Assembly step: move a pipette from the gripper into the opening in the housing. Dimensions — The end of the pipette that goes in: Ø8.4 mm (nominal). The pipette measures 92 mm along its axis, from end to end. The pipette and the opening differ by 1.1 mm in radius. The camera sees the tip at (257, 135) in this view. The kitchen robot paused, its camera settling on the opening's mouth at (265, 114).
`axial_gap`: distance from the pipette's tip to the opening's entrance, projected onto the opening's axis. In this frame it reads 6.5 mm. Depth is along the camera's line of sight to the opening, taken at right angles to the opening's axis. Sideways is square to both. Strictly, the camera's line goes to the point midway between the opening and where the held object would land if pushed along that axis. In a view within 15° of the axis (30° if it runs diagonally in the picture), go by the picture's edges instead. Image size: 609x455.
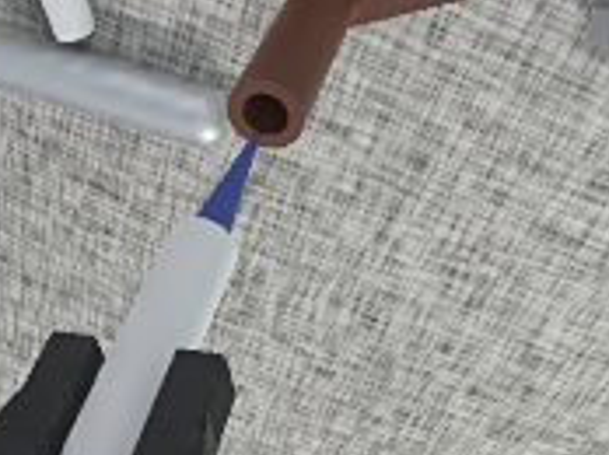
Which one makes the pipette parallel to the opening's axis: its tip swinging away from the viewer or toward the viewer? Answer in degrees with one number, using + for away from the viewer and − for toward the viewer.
0
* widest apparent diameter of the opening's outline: 49 px
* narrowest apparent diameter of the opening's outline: 39 px
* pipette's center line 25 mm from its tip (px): (221, 208)
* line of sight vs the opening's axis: 37°
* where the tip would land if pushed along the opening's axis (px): (265, 118)
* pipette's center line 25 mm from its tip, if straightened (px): (221, 207)
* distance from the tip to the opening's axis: 1 mm
